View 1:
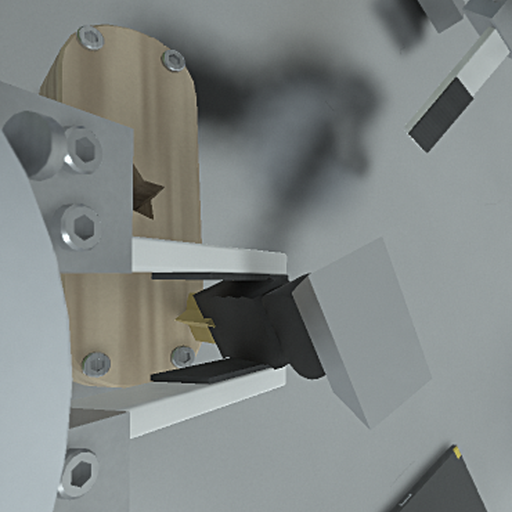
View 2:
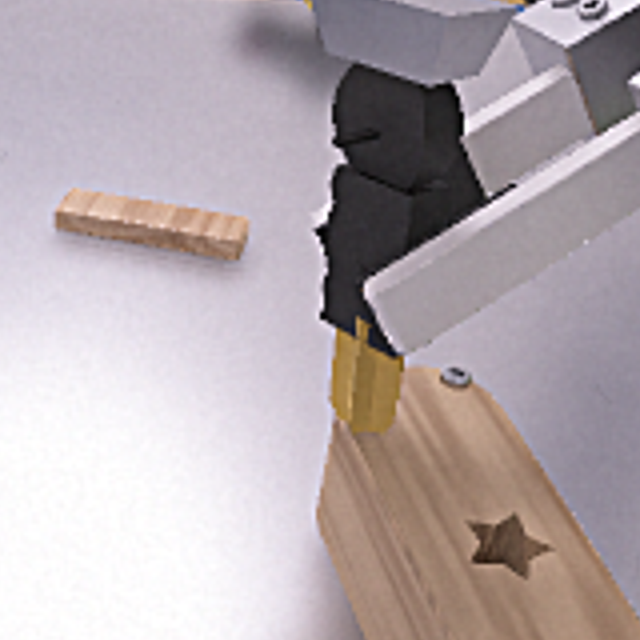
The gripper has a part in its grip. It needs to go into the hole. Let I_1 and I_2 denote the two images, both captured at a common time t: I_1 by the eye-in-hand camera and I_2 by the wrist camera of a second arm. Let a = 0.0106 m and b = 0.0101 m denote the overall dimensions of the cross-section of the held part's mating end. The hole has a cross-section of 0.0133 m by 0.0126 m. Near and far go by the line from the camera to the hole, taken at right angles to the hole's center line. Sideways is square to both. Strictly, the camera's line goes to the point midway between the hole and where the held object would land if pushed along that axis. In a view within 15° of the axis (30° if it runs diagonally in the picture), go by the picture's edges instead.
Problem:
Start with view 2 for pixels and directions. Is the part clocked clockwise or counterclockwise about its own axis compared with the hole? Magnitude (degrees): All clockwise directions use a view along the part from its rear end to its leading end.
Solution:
counterclockwise, 26°
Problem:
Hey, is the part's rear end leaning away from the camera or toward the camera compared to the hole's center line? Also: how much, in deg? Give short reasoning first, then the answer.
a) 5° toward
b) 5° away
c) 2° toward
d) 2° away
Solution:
Leading end at (364, 422)
50 mm back along its center line: (399, 91)
If it were straight, that would be at (425, 107)
The difference has a component of 12.2 px away from the camera
At about 2.97 px/mm, that's 12.2 / 2.97 = 4.1 mm
Its rear end leans asin(4.1 / 50) = 5° that way, so its leading end points toward the camera
=> b
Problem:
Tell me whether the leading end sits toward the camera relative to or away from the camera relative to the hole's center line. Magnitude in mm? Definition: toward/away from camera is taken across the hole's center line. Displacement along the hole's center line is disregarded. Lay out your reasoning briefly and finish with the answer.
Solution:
View 2: leading end at (364, 422), hole at (507, 544)
View 1: leading end at (195, 314), hole at (132, 192)
Let g be the gap along the axis, d the offset away from view 2's camera, and s the offset to the right in view 2
s ≈ -24.2 mm
In view 2 it looks 9.9 mm out along the axis: 0.75 g + 0.66 d + 0.07 s = 9.9
In view 1 it looks -8.5 mm out along the axis: 0.36 g - 0.9 d - 0.24 s = -8.5
Solving: g = 1.1 mm, d = 16.3 mm
=> away, 16.3 mm
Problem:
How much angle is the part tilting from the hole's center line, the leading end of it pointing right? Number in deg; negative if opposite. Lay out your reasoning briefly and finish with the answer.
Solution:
Leading end at (364, 422)
50 mm back along its center line: (399, 91)
If it were straight, that would be at (425, 107)
The difference has a component of 30.9 px left
At about 7.94 px/mm, that's 30.9 / 7.94 = 3.9 mm
Its rear end leans asin(3.9 / 50) = 4° that way, so its leading end points right
=> 4
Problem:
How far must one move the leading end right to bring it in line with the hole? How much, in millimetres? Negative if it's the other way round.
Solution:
24.2
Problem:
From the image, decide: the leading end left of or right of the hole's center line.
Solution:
left
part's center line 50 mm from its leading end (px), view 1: (323, 327)
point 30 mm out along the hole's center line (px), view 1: (185, 154)
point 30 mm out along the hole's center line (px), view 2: (567, 365)
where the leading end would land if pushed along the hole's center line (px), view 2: (362, 428)
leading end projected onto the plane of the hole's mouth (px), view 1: (193, 315)
